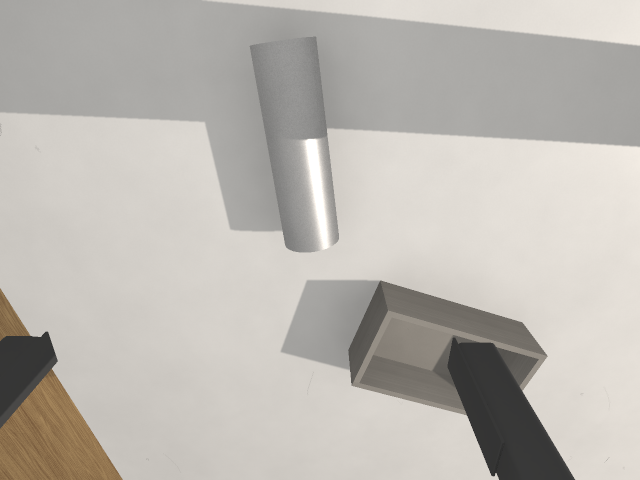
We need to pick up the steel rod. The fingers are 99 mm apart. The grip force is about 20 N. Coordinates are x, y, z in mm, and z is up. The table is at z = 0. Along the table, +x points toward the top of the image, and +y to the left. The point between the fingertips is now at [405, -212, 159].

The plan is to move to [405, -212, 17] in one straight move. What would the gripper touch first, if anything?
Nothing
